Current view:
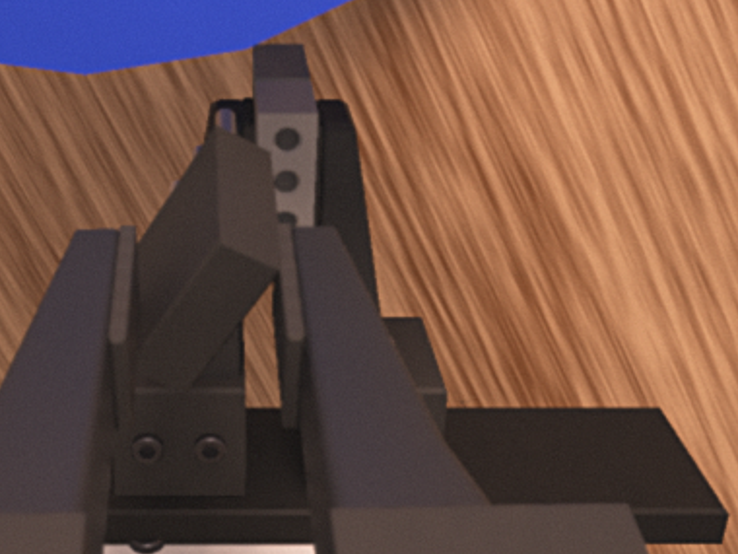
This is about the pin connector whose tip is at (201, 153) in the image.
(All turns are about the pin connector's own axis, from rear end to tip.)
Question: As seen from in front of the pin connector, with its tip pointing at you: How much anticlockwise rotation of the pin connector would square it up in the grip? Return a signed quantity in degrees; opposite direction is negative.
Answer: -30
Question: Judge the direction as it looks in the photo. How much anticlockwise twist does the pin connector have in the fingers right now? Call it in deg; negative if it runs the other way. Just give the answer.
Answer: -30
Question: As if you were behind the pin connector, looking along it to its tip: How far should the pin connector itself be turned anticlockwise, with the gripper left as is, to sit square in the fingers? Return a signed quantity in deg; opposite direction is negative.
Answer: 30
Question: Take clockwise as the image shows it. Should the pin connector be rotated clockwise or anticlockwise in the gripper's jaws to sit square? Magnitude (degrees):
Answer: 30° anticlockwise
